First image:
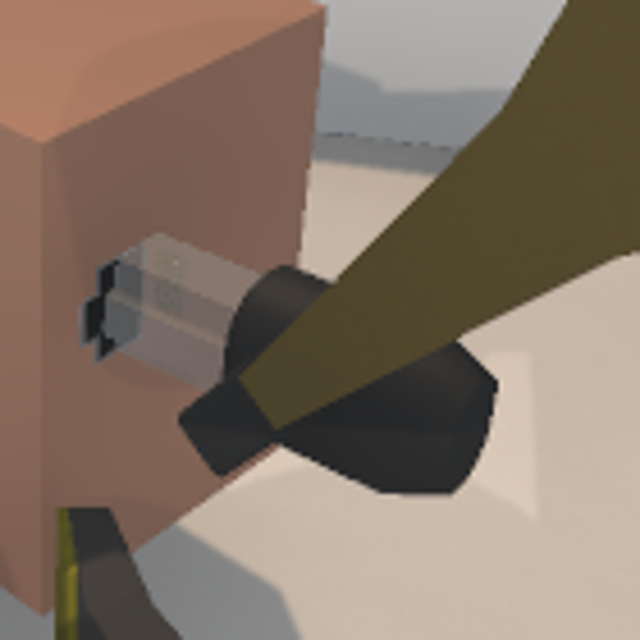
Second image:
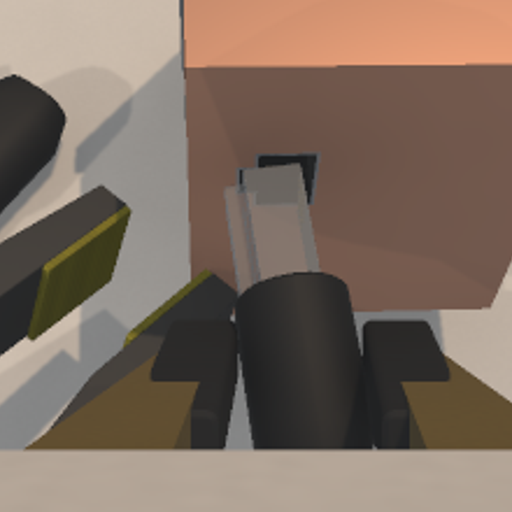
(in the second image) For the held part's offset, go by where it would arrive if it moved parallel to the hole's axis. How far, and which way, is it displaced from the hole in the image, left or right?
1.8 mm left
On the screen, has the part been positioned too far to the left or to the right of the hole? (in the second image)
It has been positioned too far to the left.
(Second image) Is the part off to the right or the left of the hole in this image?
The left
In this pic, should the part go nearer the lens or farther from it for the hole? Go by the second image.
Farther
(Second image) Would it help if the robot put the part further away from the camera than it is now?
Yes
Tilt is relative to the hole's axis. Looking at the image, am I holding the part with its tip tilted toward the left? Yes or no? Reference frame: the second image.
Yes
